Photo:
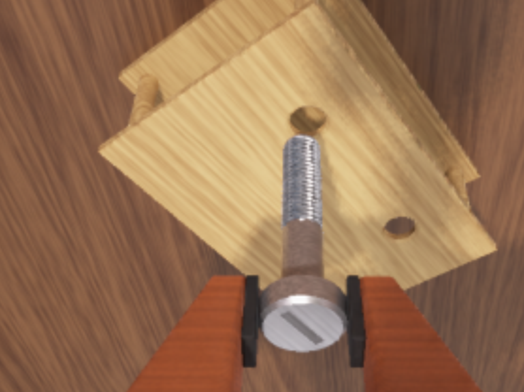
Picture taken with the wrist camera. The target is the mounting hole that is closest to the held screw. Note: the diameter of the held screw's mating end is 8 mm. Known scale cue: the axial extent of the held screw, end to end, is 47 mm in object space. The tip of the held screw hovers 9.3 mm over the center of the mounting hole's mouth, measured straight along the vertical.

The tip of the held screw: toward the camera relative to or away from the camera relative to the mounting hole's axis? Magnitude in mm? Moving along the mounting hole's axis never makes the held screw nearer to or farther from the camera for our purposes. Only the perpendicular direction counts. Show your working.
Leading end at (301, 148), mounting hole at (307, 123)
Gap along the axis ≈ 9.3 mm
Pushed straight in, it lands at (301, 121)
Its miss has a component of 2.5 px toward the camera
Scale that way ≈ 3.77 px/mm
Offset = 2.5 / 3.77 = 0.7 mm
Answer: Toward, 0.7 mm

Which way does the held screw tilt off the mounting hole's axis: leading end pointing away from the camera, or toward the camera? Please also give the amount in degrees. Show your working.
Leading end at (301, 148)
30 mm back along its center line: (302, 253)
If it were straight, that would be at (302, 253)
The difference has a component of 0.1 px toward the camera
At about 3.71 px/mm, that's 0.1 / 3.71 = 0.0 mm
Its rear end leans asin(0.0 / 30) = 0° that way
Answer: 0°
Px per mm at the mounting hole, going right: 4.6
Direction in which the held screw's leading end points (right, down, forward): [0.00, -0.78, 0.63]
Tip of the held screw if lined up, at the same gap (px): (308, 151)
